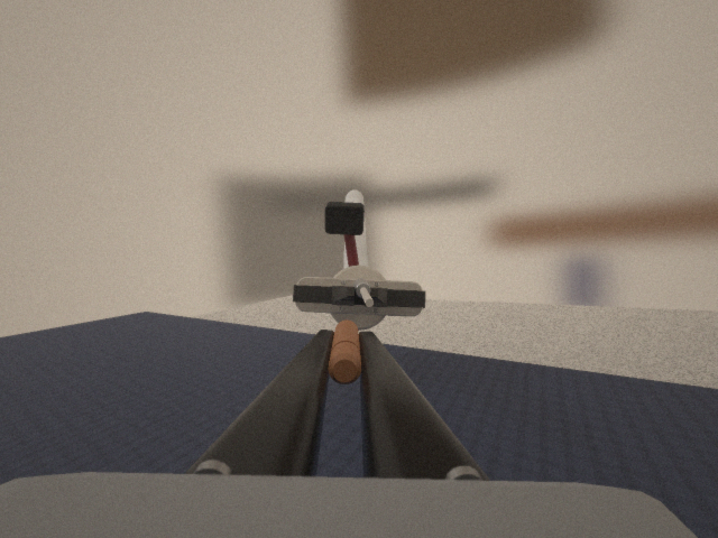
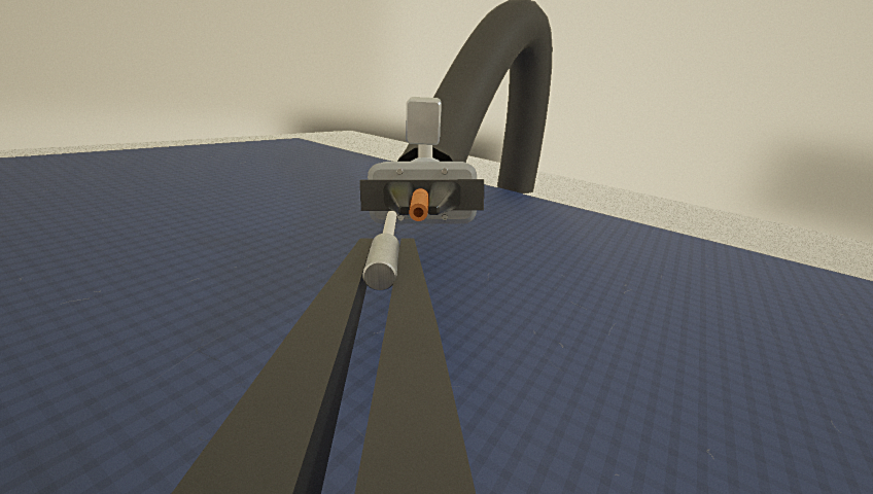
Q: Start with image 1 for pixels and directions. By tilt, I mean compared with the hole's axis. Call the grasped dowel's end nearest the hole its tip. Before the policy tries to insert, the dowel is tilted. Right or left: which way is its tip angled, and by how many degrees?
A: Right, 2 degrees

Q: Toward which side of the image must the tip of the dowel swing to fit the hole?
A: Left

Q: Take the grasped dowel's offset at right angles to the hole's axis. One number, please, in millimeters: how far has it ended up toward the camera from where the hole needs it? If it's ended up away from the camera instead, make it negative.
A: +5.0 mm

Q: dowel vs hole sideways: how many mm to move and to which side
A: 12.5 mm, left
